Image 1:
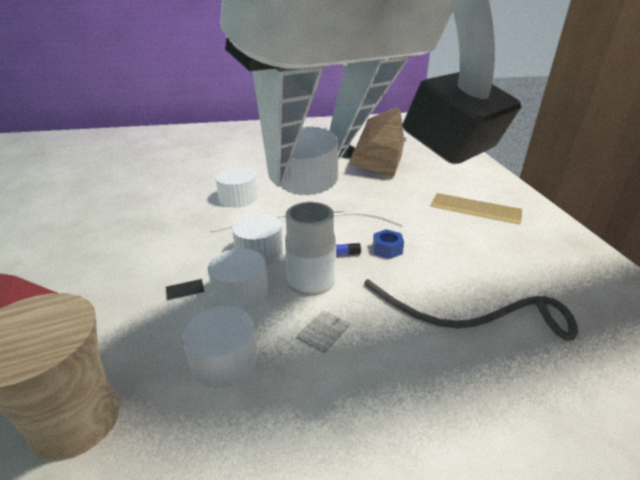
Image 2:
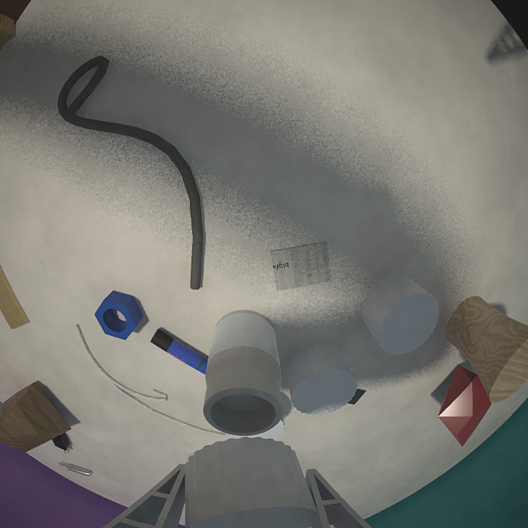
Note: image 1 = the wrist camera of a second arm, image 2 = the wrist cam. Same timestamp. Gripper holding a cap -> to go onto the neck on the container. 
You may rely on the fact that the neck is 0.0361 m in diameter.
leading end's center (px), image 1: [307, 177]
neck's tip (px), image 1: [309, 212]
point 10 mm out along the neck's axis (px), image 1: [309, 200]
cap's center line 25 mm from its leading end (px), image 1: [305, 145]
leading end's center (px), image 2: [242, 469]
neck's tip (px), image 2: [242, 415]
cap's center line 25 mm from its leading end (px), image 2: [252, 524]
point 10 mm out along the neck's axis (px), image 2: [242, 432]
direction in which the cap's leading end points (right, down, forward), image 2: [-0.17, -0.24, 0.96]
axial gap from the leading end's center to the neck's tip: 27.6 mm
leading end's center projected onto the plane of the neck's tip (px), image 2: [242, 417]
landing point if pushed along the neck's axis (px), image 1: [308, 211]

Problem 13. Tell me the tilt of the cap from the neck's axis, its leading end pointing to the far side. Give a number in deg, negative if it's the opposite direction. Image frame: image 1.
9

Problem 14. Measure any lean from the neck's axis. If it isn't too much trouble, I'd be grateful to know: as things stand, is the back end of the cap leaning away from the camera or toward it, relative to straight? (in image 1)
Toward

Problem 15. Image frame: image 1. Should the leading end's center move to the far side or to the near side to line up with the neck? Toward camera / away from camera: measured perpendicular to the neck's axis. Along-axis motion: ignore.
near side

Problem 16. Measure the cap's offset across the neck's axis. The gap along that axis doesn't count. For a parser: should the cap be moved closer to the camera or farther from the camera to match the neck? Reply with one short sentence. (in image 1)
It should be moved closer to the camera.

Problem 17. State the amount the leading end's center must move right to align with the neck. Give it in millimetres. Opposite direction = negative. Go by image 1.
0.7

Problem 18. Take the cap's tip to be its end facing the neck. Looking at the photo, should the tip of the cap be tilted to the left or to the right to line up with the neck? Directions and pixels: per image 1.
To the left.

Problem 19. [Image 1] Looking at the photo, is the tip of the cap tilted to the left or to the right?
To the right.

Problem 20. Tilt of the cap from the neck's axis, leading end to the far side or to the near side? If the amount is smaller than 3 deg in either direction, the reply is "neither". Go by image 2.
far side
